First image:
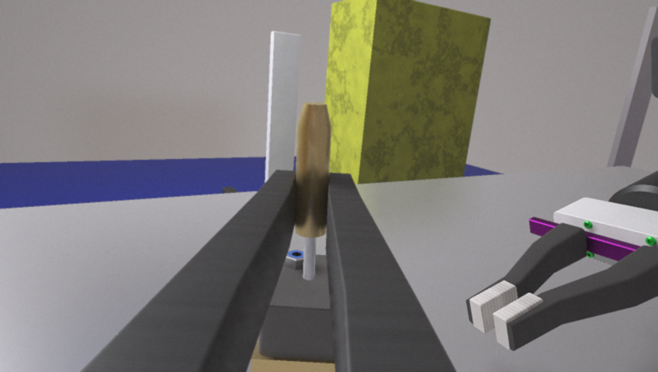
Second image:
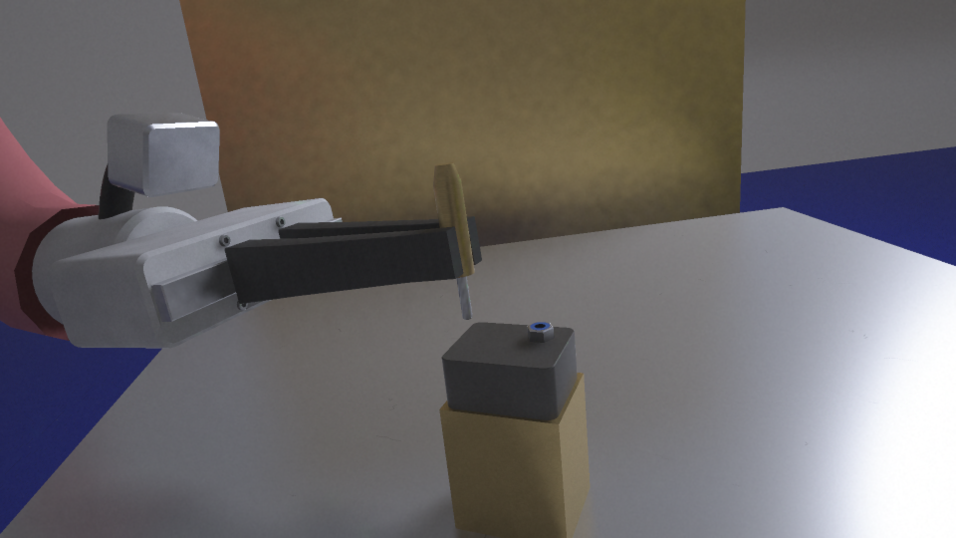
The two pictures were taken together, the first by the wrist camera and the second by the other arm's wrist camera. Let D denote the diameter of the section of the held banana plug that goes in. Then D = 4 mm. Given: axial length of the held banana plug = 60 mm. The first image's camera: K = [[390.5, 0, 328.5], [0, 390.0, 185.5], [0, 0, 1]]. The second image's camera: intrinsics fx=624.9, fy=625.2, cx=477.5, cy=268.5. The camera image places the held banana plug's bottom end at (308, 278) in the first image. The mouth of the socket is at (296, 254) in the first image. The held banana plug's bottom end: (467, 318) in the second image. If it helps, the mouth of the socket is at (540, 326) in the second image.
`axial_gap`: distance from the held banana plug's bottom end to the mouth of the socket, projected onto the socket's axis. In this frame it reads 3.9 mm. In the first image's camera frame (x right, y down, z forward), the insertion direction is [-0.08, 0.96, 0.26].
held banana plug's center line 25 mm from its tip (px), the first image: (311, 211)
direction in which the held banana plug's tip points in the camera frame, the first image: [-0.05, 0.95, 0.31]
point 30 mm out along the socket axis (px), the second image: (534, 250)
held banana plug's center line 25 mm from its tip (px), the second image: (458, 256)
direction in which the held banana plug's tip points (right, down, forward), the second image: [0.14, 0.96, 0.25]
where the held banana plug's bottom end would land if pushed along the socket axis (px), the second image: (468, 327)
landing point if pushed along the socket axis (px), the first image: (308, 288)
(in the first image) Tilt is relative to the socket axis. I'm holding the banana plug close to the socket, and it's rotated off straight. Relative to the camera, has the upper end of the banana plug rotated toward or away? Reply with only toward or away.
toward
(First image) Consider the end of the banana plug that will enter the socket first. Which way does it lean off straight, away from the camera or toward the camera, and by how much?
Away from the camera, 3.1°
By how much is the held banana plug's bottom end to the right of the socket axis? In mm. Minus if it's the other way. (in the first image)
5.1
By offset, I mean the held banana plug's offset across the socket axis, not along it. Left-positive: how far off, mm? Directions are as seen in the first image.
-5.1 mm
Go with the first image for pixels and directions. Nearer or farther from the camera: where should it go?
farther
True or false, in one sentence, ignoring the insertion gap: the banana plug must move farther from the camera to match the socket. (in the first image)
True, it must move farther from the camera.
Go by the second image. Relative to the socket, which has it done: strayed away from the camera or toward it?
away
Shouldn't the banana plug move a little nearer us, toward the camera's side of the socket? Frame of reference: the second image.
Yes
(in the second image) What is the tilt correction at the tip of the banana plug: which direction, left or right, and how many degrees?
Left, 2.2°
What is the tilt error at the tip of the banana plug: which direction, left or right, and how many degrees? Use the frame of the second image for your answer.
Right, 2.2°
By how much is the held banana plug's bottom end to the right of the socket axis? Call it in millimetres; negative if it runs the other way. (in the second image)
-27.2
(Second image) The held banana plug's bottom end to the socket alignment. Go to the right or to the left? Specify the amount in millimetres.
right, 27.2 mm
